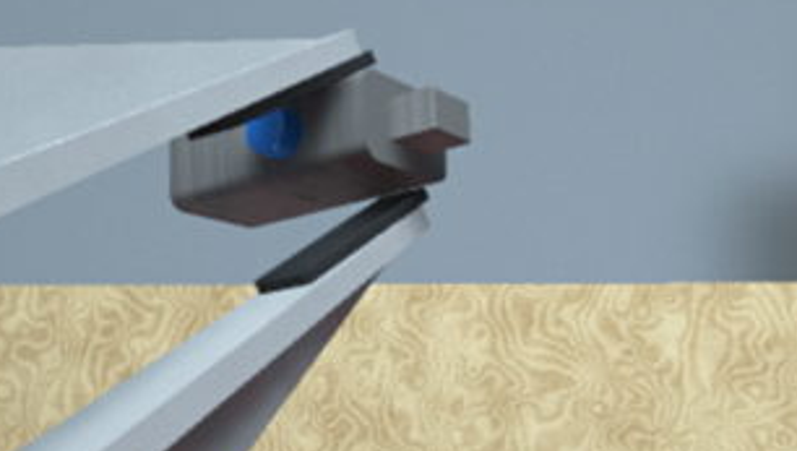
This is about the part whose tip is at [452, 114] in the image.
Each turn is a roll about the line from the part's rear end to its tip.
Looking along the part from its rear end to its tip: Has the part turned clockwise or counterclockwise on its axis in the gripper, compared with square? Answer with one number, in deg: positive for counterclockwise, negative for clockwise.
32
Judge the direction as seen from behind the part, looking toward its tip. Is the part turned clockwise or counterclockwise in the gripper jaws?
Counterclockwise
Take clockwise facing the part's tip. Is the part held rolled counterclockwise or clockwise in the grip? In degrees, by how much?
Clockwise, 32°
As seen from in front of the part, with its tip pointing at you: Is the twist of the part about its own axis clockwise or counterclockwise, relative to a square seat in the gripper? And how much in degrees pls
Clockwise, 32°
